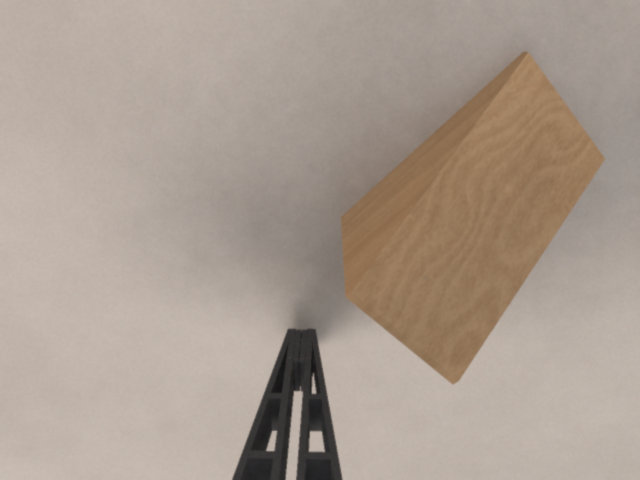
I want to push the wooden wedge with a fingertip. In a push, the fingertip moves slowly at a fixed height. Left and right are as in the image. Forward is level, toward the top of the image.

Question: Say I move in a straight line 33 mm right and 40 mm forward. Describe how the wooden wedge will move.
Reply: It slides along with almost no turn.

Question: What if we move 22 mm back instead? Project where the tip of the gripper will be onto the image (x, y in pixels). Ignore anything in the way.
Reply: (303, 384)

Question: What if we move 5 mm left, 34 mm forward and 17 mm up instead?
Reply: (278, 296)

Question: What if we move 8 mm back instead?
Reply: (302, 358)
